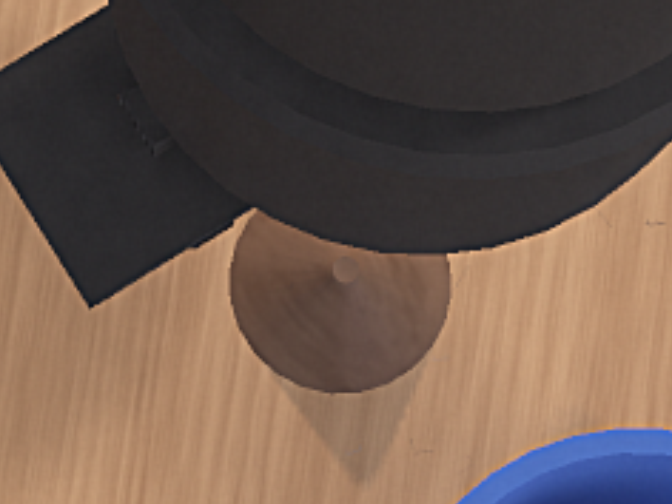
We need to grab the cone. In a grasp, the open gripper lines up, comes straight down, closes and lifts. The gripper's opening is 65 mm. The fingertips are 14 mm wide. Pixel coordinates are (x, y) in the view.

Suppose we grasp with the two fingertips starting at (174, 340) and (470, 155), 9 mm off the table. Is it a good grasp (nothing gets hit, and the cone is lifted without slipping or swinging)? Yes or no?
No
